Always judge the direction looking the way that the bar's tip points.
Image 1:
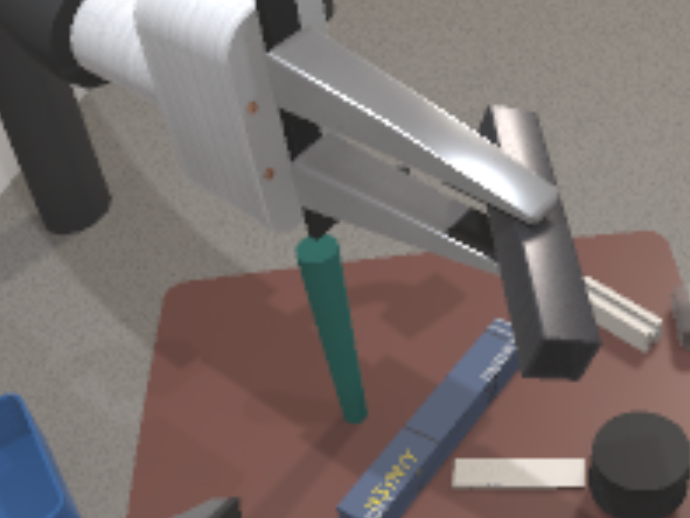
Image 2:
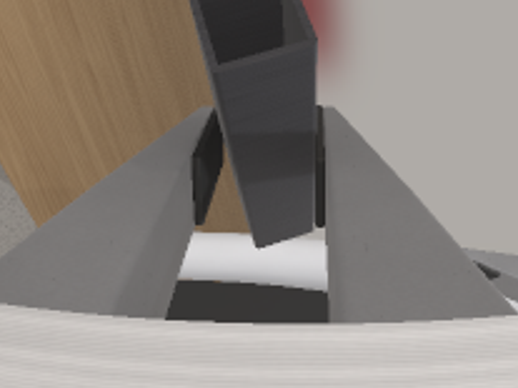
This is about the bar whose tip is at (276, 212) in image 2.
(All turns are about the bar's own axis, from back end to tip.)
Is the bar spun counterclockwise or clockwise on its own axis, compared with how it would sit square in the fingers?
counterclockwise
